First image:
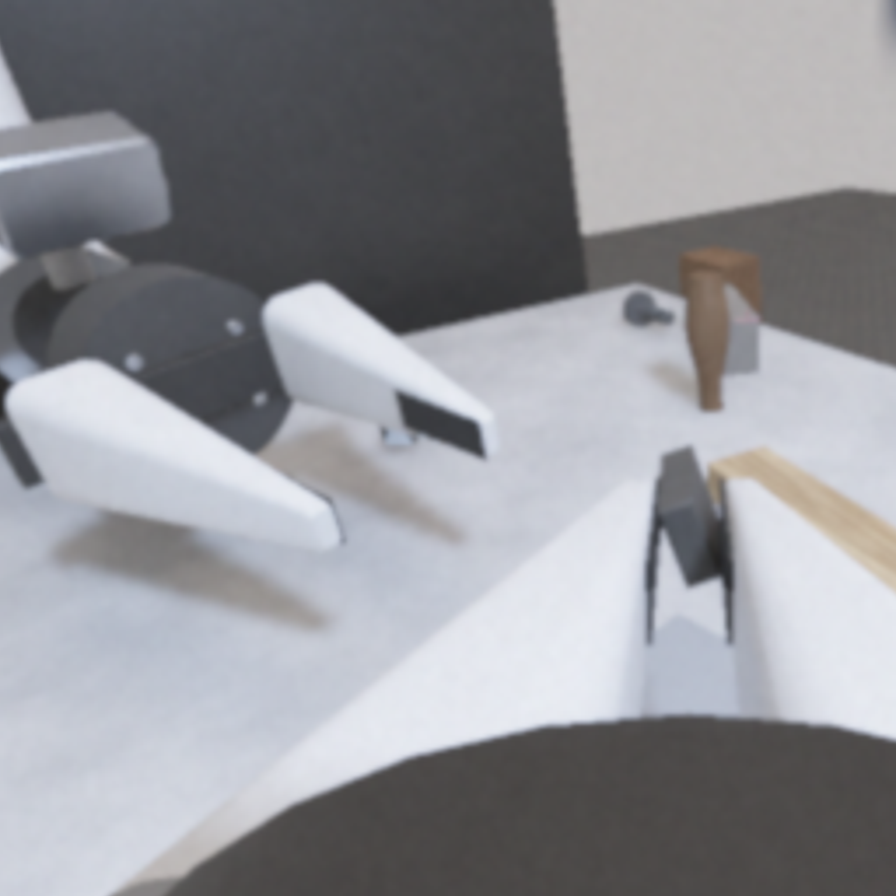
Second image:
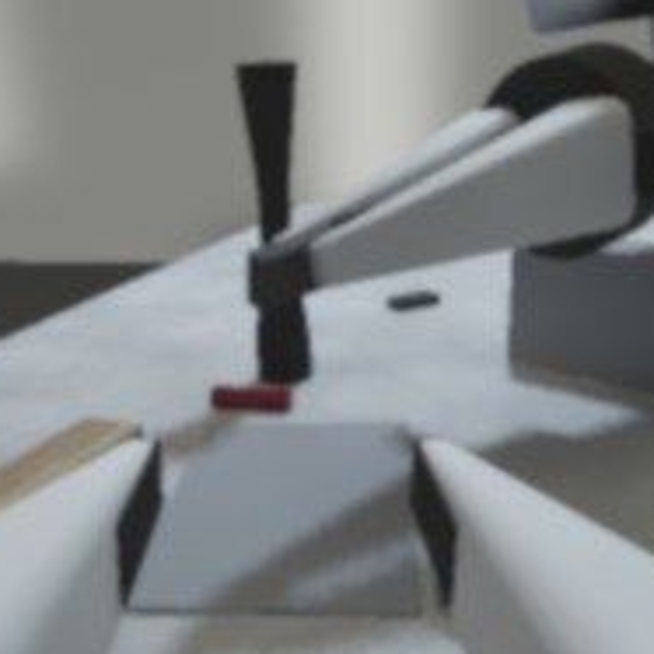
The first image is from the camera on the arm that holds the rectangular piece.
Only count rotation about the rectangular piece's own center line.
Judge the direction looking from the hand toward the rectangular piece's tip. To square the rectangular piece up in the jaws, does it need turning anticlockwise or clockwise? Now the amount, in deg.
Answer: 20° clockwise
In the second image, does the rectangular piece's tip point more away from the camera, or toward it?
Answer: toward
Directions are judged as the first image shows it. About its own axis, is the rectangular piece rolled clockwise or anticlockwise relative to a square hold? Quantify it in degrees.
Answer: 20° anticlockwise
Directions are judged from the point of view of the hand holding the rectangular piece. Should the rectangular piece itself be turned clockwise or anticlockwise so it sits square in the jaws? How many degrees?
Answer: 20° clockwise
